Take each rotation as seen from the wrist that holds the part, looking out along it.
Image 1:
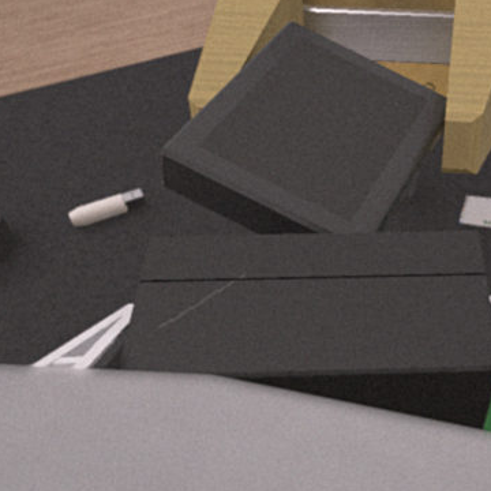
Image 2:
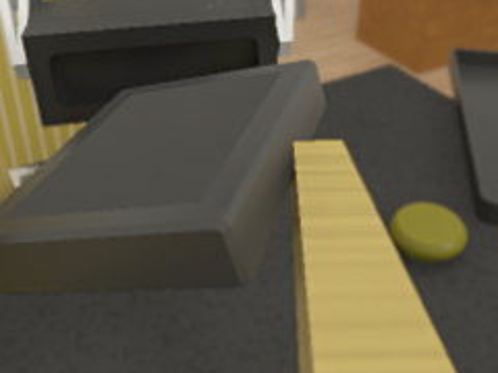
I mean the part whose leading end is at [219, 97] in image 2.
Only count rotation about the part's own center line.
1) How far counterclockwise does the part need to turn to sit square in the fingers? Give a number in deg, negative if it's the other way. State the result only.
-16
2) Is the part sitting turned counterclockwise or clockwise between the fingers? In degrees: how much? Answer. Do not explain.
Counterclockwise, 16°
